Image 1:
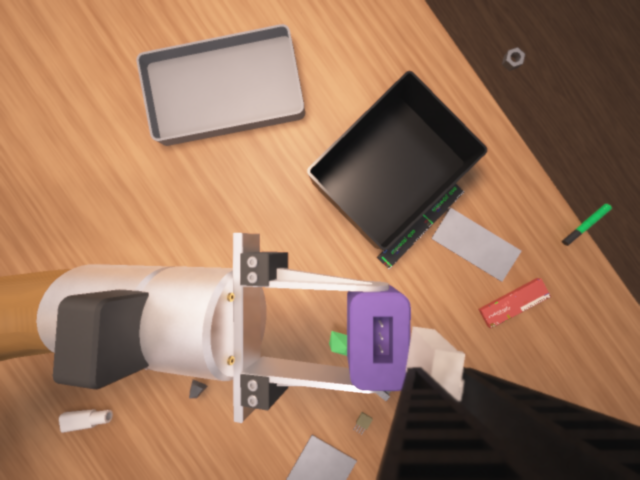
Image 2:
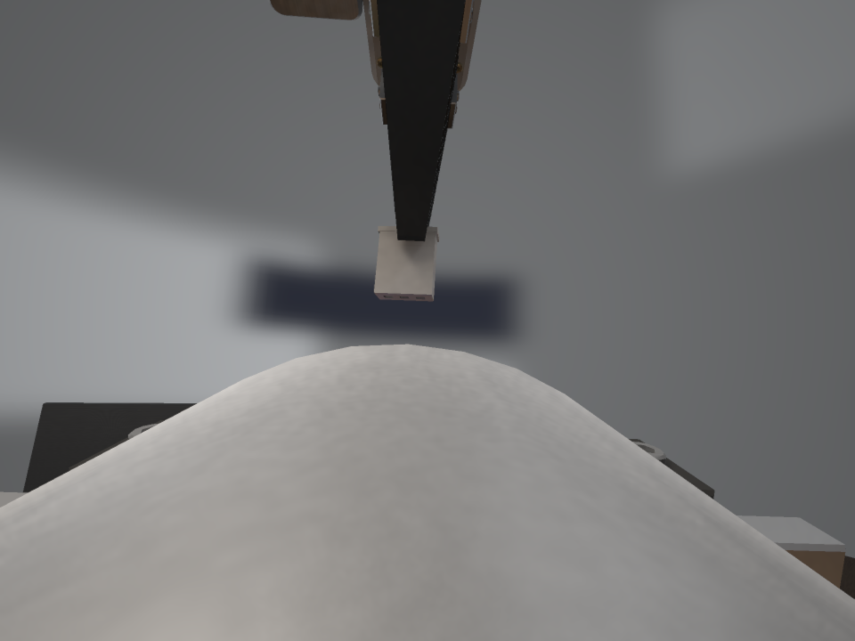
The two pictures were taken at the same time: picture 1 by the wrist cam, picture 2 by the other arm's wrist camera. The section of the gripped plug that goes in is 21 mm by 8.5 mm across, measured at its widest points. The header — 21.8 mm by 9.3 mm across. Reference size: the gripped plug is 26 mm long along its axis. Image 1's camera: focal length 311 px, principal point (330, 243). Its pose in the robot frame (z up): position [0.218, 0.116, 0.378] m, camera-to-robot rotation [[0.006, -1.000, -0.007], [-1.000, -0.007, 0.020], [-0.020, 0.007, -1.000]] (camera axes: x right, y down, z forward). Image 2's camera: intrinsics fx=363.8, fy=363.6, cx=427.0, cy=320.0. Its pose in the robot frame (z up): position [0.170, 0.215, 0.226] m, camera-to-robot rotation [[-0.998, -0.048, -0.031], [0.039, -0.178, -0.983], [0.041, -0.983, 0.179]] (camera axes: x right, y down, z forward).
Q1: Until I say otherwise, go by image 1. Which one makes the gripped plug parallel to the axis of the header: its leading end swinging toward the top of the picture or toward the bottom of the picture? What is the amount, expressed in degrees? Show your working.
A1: Leading end at (419, 354)
20 mm back along its center line: (437, 379)
If it were straight, that would be at (437, 377)
The difference has a component of 1.3 px toward the bottom of the picture
At about 3.13 px/mm, that's 1.3 / 3.13 = 0.4 mm
Its tail end leans asin(0.4 / 20) = 1° that way, so its leading end points toward the top of the picture
=> 1 deg down
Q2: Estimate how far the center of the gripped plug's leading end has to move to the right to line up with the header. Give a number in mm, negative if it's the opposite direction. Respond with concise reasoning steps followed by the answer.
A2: Leading end at (419, 354), header at (382, 339)
Gap along the axis ≈ 24.4 mm
Pushed straight in, it lands at (404, 335)
Its miss has a component of 21.2 px to the right
Scale that way ≈ 2.17 px/mm
Offset = 21.2 / 2.17 = 9.8 mm
=> -9.8
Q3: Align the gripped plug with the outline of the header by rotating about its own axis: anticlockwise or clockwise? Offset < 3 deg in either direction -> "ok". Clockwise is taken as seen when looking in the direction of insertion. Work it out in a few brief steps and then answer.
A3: Across its leading end, its midline runs from (408, 353) to (430, 356)
Matched to the header, that would run from (408, 354) to (430, 354)
So it's rolled about 8° clockwise
=> Anticlockwise
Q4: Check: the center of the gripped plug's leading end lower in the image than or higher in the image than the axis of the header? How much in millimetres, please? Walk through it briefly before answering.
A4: Leading end at (419, 354), header at (382, 339)
Gap along the axis ≈ 24.4 mm
Pushed straight in, it lands at (404, 335)
Its miss has a component of 4.7 px toward the top of the picture
Scale that way ≈ 2.16 px/mm
Offset = 4.7 / 2.16 = 2.2 mm
=> 2.2 mm higher
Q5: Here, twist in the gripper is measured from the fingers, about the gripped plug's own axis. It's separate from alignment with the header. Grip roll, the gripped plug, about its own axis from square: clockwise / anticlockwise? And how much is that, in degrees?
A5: 8 deg clockwise
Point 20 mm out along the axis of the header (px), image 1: (391, 356)
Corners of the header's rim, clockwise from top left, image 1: (372, 316), (393, 316), (393, 363), (372, 363)
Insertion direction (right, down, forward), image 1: [0.00, -0.01, 1.00]
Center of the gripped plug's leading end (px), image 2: (404, 297)
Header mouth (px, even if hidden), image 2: (406, 361)
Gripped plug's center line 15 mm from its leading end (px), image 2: (407, 259)
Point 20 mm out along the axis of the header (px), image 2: (409, 303)
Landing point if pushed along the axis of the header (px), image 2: (400, 363)
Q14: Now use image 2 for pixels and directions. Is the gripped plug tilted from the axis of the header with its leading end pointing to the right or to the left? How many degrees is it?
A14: 1 deg left
